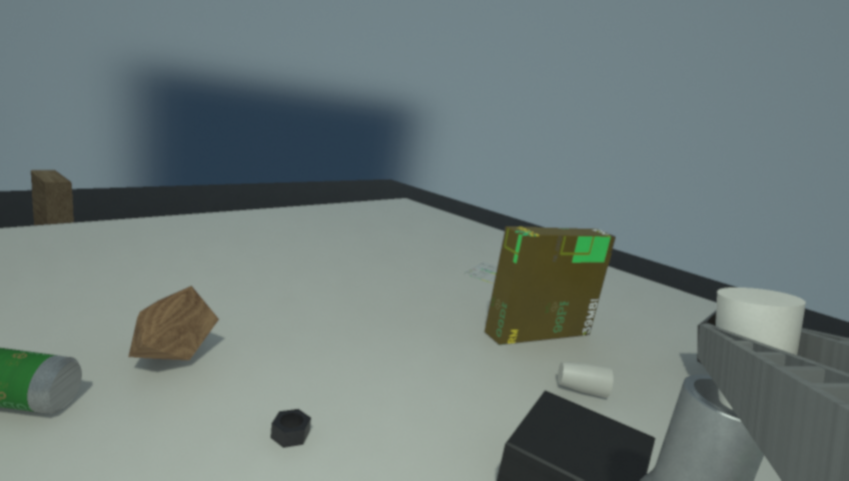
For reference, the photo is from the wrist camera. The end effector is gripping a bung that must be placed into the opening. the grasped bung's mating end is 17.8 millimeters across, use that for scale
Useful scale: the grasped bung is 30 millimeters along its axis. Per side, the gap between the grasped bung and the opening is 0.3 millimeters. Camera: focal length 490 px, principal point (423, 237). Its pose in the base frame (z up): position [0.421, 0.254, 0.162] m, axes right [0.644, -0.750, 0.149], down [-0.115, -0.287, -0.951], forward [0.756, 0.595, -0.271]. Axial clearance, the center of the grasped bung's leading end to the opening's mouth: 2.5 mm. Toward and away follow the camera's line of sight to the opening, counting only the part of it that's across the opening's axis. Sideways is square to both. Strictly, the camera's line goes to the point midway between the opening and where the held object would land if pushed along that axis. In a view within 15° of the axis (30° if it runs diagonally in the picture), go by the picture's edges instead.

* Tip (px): (748, 404)
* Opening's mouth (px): (729, 396)
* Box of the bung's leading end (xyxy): [718, 392, 780, 417]
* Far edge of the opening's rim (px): (734, 385)
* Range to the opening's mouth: 17.0 cm
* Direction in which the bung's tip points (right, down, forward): [0.00, 0.99, 0.14]
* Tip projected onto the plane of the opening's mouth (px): (745, 412)
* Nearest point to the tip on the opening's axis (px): (732, 389)
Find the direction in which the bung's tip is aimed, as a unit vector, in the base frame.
[-0.01, -0.20, -0.98]
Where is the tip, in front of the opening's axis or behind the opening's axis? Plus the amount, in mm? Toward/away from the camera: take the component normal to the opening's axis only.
In front, 5 mm
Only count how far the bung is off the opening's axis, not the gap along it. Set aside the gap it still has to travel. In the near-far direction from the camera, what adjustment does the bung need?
Move it farther from the camera.
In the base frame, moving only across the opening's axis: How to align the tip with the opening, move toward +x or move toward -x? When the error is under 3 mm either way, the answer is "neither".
+x
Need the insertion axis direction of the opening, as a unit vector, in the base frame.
[0.00, 0.00, -1.00]
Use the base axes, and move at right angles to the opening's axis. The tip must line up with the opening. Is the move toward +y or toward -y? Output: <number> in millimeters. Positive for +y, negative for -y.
5
